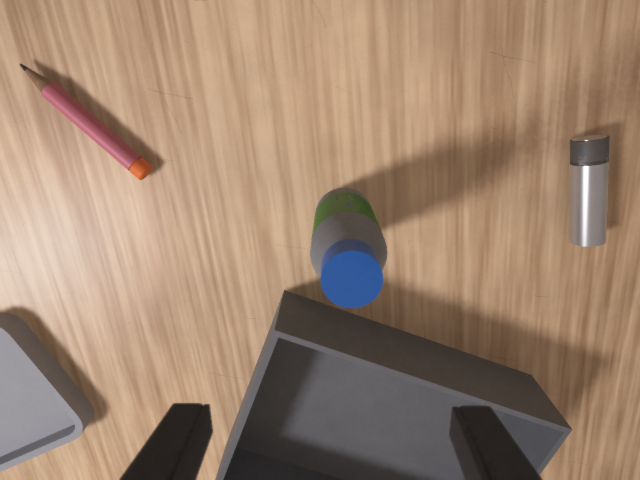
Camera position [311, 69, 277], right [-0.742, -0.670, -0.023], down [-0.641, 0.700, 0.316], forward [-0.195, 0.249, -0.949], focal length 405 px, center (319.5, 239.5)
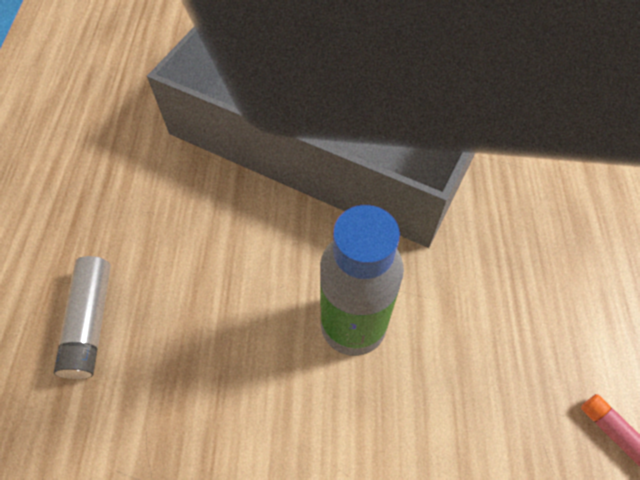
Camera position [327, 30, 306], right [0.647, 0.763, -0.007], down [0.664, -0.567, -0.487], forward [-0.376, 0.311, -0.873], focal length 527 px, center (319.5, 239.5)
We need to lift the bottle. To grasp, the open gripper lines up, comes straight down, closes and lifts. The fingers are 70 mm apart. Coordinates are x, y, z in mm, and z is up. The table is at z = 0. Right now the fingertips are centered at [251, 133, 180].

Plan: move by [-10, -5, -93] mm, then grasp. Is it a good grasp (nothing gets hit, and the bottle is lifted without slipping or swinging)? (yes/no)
no
